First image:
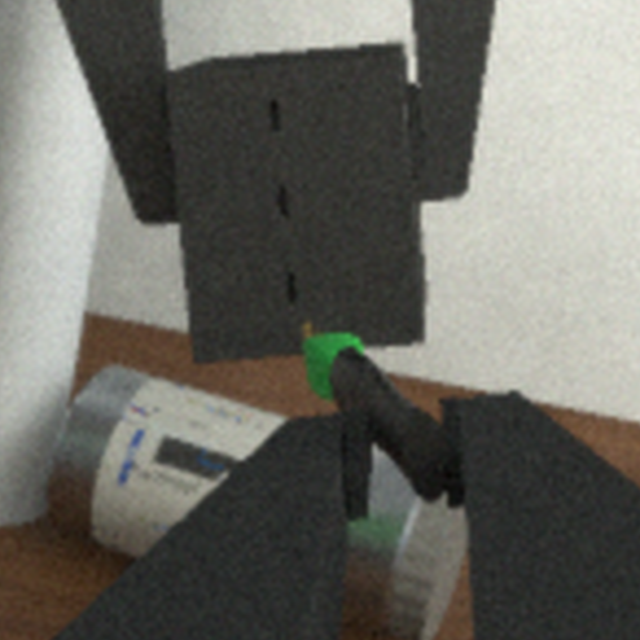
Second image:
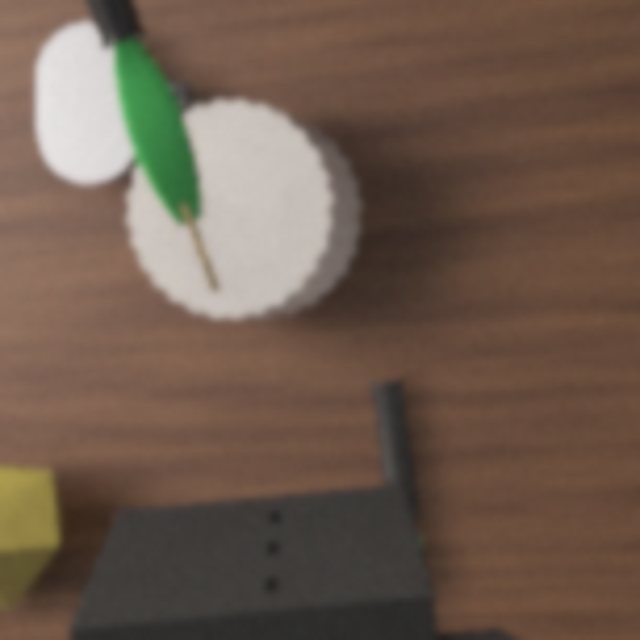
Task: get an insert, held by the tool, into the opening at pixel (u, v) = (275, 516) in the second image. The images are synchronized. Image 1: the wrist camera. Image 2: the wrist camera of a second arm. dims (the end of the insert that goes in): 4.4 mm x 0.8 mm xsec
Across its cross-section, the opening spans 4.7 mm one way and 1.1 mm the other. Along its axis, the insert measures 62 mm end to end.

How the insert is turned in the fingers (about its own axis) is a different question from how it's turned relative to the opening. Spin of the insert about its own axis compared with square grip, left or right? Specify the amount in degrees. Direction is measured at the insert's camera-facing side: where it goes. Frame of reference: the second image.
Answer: Hard to tell from this view: somewhere between 27 degrees left and 7 degrees right. A closer look or another angle would help.
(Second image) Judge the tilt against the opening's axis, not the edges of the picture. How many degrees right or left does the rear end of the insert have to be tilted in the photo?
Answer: 14° right.
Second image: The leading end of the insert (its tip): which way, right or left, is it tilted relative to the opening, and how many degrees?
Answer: Right, 14°
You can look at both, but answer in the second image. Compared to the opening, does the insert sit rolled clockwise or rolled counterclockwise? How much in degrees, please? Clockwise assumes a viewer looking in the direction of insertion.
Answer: Can't tell exactly from this view: probably between 20 degrees clockwise and 14 degrees counterclockwise. A closer look or another angle would help.
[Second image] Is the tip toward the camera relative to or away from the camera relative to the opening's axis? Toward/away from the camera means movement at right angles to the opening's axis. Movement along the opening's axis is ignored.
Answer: away
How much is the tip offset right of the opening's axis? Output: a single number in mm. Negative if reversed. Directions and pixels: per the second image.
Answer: -4
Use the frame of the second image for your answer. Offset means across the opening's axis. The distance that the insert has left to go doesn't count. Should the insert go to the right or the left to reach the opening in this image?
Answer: The right
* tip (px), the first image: (308, 338)
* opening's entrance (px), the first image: (290, 288)
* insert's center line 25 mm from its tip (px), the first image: (346, 377)
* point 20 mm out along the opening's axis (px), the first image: (278, 316)
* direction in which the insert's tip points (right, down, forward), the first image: [-0.29, -0.07, 0.95]
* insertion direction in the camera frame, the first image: [-0.05, -0.10, 0.99]
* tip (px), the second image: (216, 290)
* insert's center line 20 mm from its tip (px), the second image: (151, 114)
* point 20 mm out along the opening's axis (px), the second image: (258, 339)
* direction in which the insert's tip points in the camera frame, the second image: [0.32, 0.92, 0.21]
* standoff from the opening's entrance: 26 mm
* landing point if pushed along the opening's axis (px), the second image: (238, 514)
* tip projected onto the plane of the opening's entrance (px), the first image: (321, 301)
